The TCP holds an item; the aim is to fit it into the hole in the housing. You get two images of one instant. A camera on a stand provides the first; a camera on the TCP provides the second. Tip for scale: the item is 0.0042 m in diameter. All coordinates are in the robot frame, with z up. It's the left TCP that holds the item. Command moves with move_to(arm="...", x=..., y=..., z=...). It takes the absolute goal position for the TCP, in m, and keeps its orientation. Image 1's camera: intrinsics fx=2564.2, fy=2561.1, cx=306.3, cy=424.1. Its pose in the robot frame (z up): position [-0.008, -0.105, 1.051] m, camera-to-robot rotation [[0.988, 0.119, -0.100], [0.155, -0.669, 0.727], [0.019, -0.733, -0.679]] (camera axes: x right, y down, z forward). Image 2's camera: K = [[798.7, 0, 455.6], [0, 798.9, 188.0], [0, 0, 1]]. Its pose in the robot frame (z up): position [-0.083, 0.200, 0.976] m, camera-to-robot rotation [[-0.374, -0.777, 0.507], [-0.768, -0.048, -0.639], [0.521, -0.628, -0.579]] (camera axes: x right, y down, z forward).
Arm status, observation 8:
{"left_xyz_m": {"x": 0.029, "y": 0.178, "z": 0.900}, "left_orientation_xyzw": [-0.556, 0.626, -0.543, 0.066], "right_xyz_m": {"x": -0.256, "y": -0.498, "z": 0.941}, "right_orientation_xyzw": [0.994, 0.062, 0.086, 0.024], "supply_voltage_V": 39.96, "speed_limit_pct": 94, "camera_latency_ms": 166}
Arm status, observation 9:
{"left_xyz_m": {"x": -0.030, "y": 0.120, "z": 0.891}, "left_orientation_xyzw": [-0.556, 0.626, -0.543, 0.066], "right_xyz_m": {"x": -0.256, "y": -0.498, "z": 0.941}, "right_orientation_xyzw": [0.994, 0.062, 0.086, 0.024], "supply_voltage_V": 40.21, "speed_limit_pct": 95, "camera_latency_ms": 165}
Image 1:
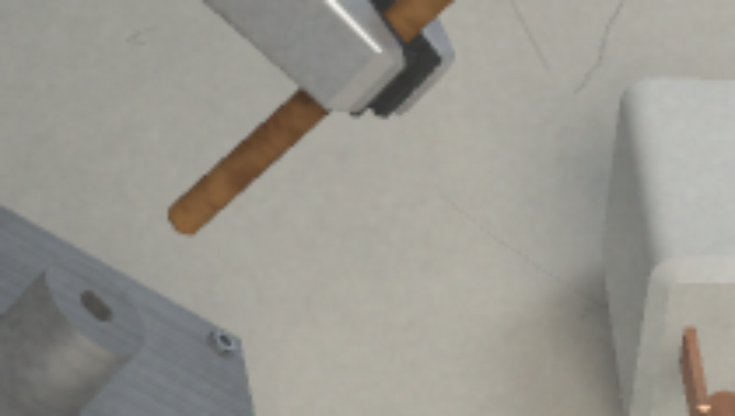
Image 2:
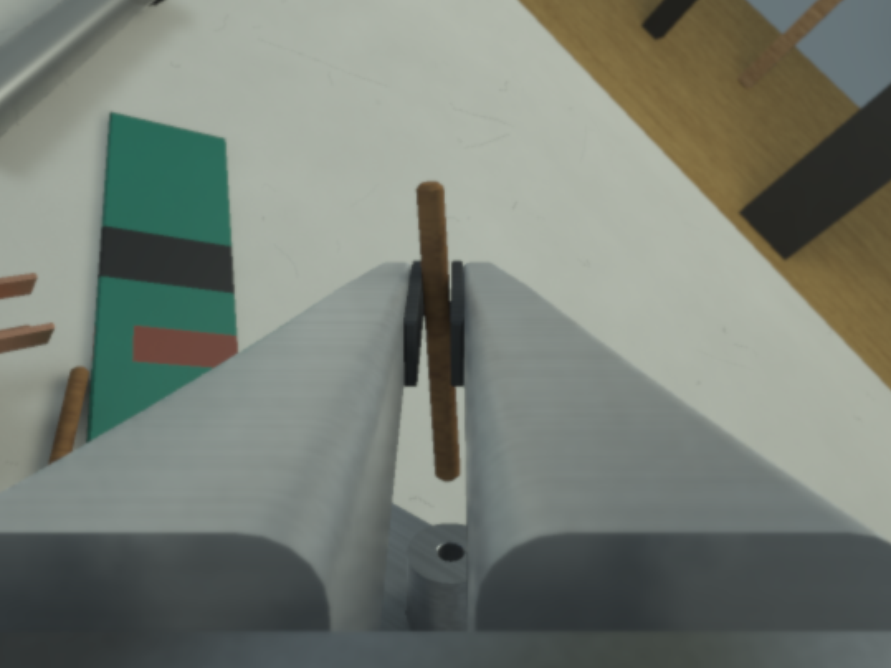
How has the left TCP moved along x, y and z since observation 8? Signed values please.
{"x": -0.059, "y": -0.058, "z": -0.009}
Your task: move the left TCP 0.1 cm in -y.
move_to(arm="left", x=-0.030, y=0.119, z=0.891)
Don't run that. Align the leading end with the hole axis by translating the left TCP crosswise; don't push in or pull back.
move_to(arm="left", x=-0.030, y=0.119, z=0.891)
